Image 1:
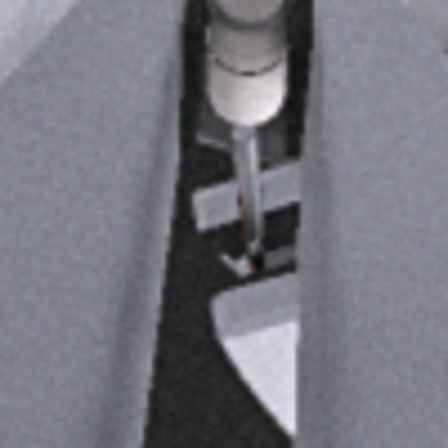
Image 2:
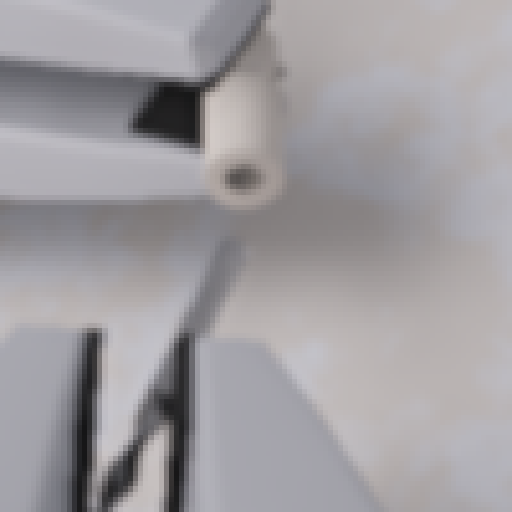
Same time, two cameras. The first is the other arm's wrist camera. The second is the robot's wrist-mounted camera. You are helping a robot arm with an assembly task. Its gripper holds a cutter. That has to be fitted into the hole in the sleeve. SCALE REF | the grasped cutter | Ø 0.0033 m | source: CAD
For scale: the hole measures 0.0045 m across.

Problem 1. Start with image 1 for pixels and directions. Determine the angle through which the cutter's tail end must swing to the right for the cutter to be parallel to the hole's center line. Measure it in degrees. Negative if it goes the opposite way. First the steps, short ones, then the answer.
Leading end at (244, 130)
30 mm back along its center line: (255, 263)
If it were straight, that would be at (241, 208)
The difference has a component of 16.4 px to the right
At about 6.72 px/mm, that's 16.4 / 6.72 = 2.4 mm
Its tail end leans asin(2.4 / 30) = 5° that way, so its leading end points to the left
So: -5
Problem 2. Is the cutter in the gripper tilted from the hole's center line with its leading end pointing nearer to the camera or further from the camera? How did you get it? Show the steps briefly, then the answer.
Leading end at (244, 130)
30 mm back along its center line: (255, 263)
If it were straight, that would be at (241, 208)
The difference has a component of 58.5 px nearer to the camera
At about 6.21 px/mm, that's 58.5 / 6.21 = 9.4 mm
Its tail end leans asin(9.4 / 30) = 18° that way, so its leading end points further from the camera
So: Further
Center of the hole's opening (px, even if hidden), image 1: (246, 91)
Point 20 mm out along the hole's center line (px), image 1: (243, 153)
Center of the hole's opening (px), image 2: (243, 179)
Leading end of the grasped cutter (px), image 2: (236, 247)
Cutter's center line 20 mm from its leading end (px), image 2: (168, 385)
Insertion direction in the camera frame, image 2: [0.09, -0.69, 0.72]
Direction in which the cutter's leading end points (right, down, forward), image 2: [0.41, -0.62, 0.67]
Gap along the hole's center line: 10.2 mm
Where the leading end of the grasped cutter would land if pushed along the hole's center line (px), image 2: (236, 180)
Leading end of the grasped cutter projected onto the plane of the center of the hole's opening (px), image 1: (245, 97)
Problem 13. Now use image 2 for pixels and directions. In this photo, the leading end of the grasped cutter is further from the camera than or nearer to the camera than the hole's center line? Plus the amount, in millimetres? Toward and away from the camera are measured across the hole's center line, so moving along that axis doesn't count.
0.1 mm further
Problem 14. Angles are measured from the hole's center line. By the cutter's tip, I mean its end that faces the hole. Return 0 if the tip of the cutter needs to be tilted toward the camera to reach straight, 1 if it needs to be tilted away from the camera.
0
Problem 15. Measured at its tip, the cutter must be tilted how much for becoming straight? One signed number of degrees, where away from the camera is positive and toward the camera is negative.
-3°
